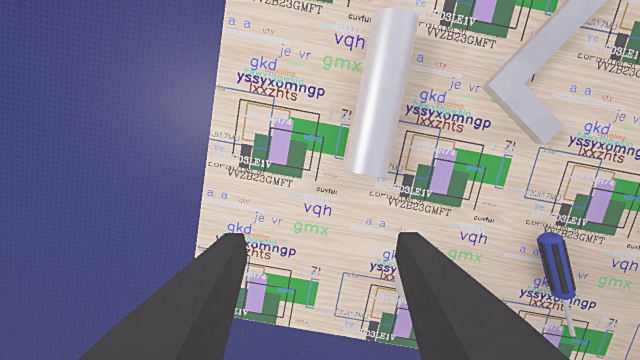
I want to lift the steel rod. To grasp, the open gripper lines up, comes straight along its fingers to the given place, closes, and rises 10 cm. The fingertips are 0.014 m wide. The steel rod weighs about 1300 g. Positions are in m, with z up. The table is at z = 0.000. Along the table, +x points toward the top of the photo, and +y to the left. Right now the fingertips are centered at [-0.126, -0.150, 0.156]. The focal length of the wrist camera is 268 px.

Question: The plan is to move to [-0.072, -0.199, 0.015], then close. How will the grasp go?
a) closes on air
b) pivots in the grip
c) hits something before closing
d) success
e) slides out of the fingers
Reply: b

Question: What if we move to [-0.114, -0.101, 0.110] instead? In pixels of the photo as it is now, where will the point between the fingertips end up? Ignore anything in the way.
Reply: [241, 195]

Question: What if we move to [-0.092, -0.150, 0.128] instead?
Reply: [321, 163]
